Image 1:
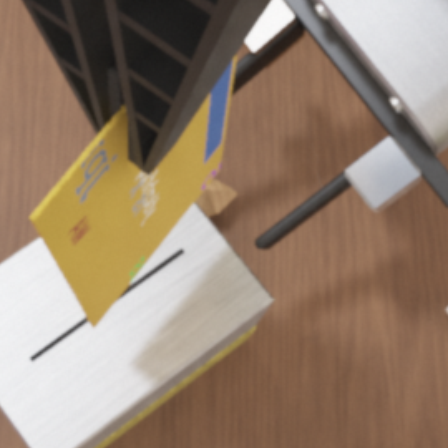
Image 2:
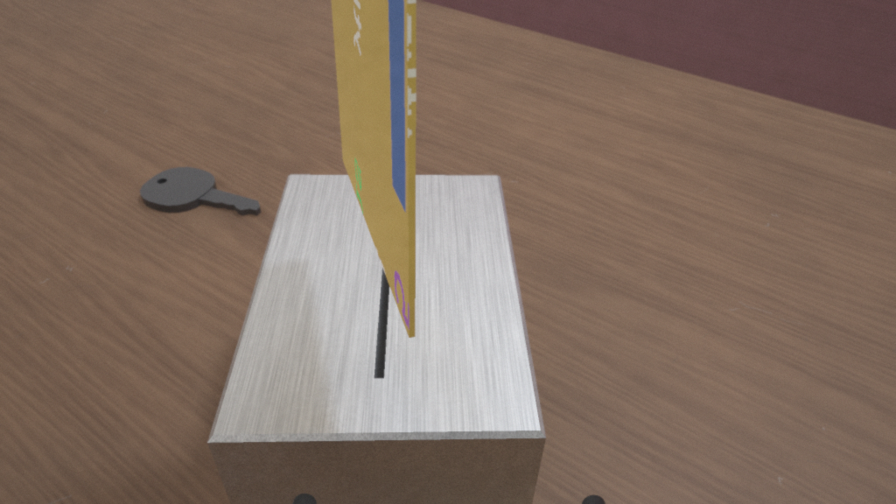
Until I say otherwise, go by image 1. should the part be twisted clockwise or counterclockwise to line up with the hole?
clockwise
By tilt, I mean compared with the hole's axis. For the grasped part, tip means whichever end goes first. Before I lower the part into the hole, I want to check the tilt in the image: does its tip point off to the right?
Yes
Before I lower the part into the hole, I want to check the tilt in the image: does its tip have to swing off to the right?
No
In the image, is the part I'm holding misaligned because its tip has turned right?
Yes
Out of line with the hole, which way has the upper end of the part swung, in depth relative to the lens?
Toward the lens
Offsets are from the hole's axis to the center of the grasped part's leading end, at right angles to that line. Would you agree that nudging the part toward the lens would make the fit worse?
No
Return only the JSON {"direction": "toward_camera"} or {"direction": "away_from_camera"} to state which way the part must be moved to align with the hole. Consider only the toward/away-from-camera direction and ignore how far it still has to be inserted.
{"direction": "toward_camera"}
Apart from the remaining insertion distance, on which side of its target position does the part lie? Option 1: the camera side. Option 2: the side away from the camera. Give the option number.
2
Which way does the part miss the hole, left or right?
right
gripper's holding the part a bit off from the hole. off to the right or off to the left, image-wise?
to the right
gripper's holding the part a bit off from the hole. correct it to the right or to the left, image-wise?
to the left
